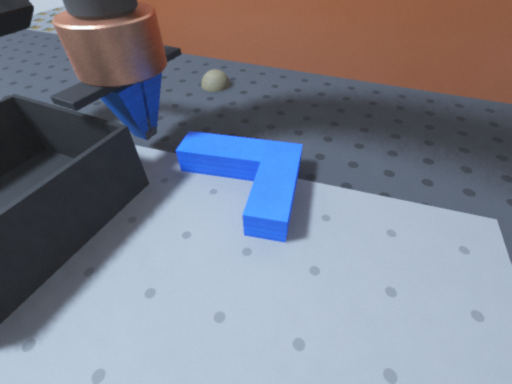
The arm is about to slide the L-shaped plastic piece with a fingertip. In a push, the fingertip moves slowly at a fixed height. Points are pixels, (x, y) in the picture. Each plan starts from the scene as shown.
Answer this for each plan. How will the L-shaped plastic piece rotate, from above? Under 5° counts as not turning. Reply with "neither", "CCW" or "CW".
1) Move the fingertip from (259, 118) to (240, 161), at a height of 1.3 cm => CCW
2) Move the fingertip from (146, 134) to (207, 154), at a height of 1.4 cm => neither
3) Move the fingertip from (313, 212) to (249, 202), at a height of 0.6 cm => CW
